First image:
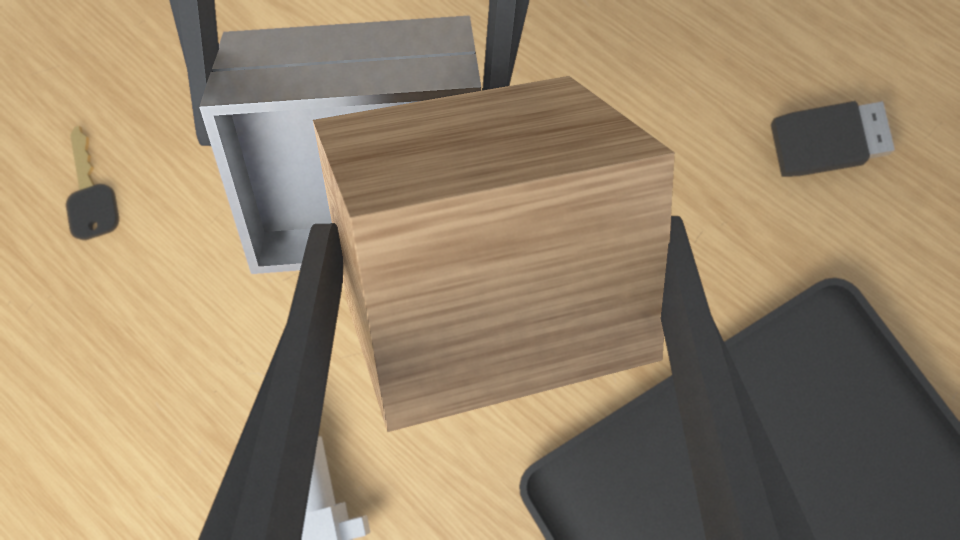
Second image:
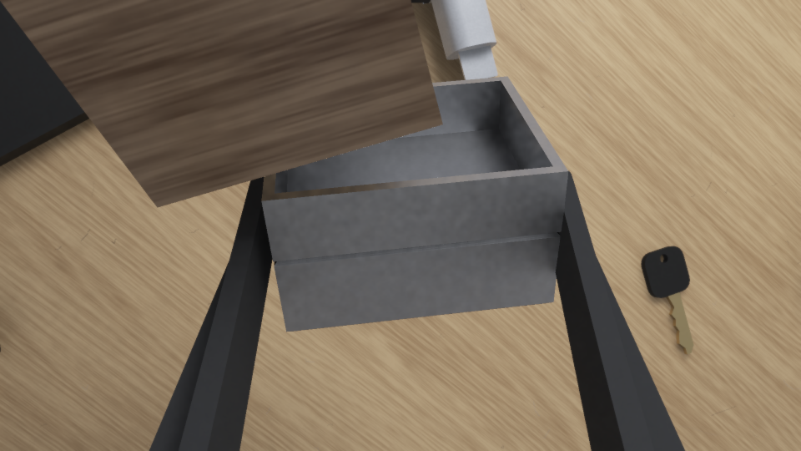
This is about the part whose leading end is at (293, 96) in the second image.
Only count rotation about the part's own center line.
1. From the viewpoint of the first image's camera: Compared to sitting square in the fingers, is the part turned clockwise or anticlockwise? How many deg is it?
anticlockwise, 3°
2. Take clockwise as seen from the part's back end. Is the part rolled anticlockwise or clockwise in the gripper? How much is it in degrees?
anticlockwise, 3°
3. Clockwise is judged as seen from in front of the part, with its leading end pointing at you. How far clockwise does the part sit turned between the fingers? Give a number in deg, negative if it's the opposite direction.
3
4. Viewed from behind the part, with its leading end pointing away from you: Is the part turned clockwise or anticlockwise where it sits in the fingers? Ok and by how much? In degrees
anticlockwise, 3°
